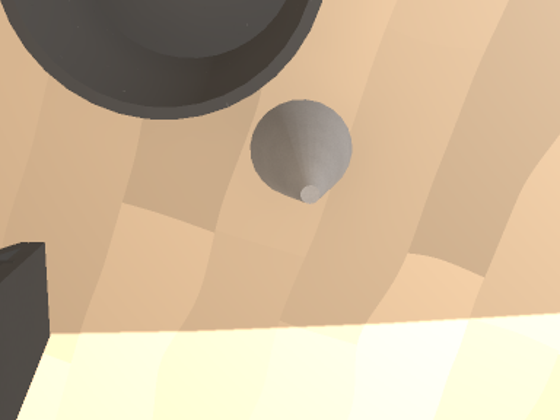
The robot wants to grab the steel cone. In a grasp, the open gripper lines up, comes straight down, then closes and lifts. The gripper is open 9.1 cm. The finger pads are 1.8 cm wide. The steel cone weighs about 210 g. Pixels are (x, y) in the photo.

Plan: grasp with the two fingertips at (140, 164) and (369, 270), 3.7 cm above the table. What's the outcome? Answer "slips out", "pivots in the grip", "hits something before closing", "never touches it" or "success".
never touches it
